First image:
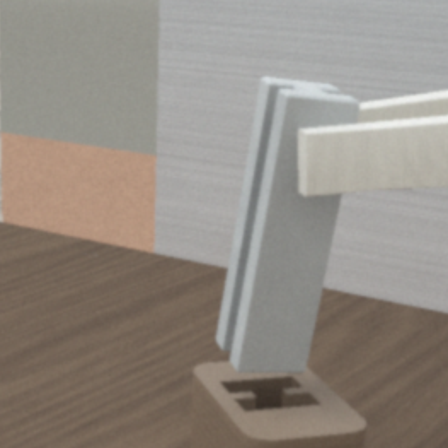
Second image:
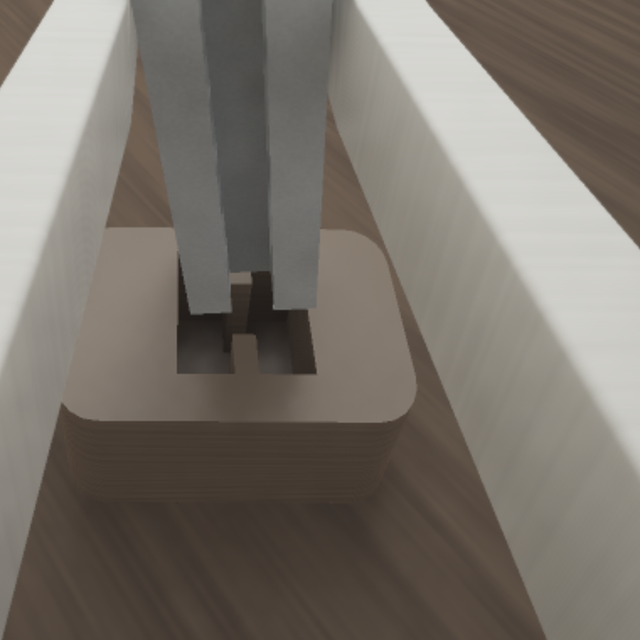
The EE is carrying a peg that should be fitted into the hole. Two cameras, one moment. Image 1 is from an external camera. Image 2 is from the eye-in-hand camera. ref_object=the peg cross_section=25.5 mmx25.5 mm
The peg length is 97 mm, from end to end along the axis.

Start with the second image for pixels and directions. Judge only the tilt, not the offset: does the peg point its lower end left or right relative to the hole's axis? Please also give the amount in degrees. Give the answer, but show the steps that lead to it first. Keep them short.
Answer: Lower end at (248, 254)
50 mm back along its center line: (238, 106)
If it were straight, that would be at (268, 86)
The difference has a component of 27.2 px left
At about 5.76 px/mm, that's 27.2 / 5.76 = 4.7 mm
Its upper end leans asin(4.7 / 50) = 5° that way, so its lower end points right
Final answer: 5° right

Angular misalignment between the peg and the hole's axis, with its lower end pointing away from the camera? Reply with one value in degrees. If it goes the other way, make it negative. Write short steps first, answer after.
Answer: If it were straight, the peg would be seen about 35° from end-on
It's seen about 29° from end-on
Its upper end leans 35 - 29 = 6° closer to the camera, so its lower end points farther from the camera
Final answer: +6

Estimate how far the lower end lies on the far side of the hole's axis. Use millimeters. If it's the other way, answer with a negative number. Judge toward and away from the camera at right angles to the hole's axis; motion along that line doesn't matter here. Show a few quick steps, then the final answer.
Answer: The second image: lower end at (248, 254), hole at (242, 308)
The first image: lower end at (259, 358), hole at (269, 392)
Let g be the gap along the axis, d the offset away from the second image's camera, and s the offset to the right in the second image
s ≈ 0.0 mm
In the second image it looks 10.7 mm out along the axis: 0.52 g + 0.86 d = 10.7
In the first image it looks 12.2 mm out along the axis: 0.93 g - 0.07 d + 0.36 s = 12.2
Solving: g = 13.4 mm, d = 4.3 mm
Final answer: +4.3

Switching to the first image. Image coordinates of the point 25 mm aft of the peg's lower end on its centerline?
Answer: (271, 293)

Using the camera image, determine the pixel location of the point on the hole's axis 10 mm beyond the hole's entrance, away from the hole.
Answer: (270, 367)

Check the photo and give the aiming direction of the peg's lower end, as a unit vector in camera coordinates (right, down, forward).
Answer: [-0.17, 0.92, 0.36]

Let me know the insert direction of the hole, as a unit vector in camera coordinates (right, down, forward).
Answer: [-0.04, 0.96, 0.29]

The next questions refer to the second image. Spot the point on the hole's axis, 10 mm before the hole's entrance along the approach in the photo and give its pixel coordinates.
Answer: (245, 282)

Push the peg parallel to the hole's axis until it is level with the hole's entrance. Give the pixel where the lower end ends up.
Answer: (244, 290)

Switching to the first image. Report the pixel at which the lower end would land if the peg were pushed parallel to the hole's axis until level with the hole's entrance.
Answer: (257, 393)

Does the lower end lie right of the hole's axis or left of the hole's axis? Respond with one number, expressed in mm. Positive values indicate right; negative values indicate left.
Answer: -4.3

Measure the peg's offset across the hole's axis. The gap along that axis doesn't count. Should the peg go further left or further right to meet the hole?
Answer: right
